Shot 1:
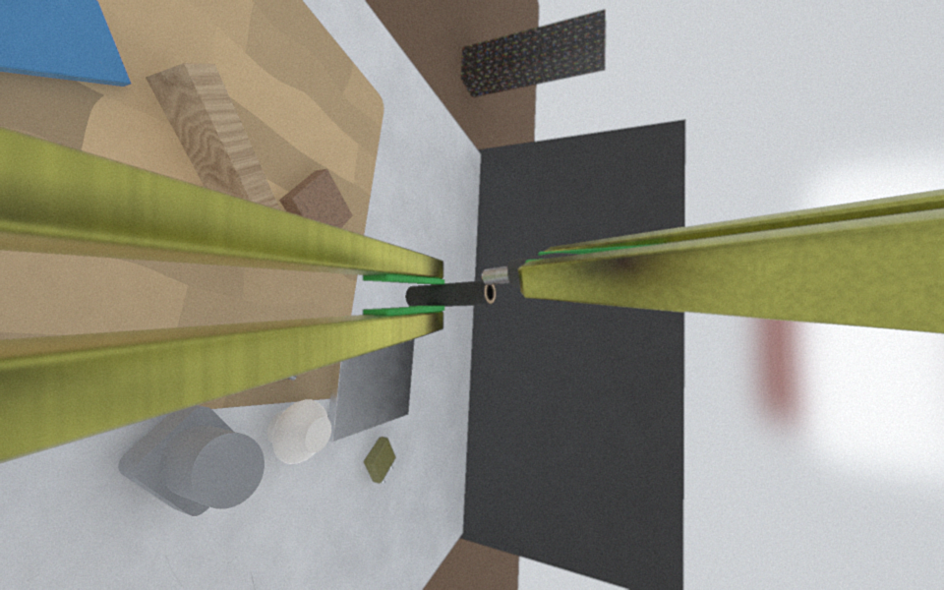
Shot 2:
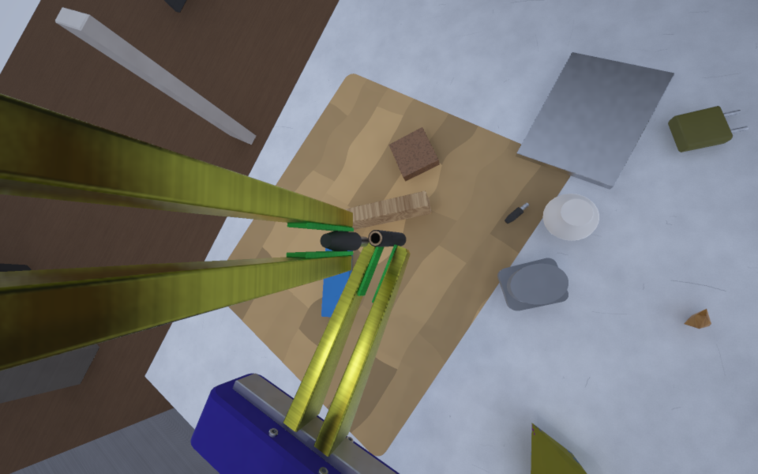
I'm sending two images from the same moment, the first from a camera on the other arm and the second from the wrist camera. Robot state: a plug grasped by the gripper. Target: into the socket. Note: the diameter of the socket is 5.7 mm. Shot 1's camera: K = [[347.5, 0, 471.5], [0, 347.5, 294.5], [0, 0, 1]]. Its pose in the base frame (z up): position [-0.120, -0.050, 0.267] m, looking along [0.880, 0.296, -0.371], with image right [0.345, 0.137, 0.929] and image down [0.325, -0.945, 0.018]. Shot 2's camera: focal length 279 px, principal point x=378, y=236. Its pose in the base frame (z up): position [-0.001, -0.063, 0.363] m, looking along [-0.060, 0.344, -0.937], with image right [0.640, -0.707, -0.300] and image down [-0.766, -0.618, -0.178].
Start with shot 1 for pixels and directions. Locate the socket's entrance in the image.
x=490, y=292

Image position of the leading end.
x=484, y=277

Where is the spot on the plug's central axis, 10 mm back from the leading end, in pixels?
x=511, y=274

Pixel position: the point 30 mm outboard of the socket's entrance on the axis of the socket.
x=576, y=287

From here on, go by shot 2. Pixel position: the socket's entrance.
x=375, y=238

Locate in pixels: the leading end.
x=365, y=241

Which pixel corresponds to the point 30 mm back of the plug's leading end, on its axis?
x=329, y=240

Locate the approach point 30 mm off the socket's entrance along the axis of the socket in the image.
x=344, y=236

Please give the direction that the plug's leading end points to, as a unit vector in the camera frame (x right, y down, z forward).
[0.46, 0.03, 0.89]

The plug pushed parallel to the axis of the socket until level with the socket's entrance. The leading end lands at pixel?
x=365, y=241

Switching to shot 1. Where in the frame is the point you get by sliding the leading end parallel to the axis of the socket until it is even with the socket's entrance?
x=484, y=277

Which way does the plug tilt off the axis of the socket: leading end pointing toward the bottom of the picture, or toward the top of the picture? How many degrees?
down, 3°

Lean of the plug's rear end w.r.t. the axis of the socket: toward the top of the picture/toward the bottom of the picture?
up

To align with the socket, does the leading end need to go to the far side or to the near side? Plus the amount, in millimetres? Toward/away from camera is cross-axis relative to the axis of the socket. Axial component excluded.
far side, 3.4 mm

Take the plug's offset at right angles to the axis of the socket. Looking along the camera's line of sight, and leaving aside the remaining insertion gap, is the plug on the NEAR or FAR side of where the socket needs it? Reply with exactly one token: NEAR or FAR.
NEAR

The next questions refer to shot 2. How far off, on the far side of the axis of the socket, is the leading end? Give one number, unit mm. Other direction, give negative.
5.9
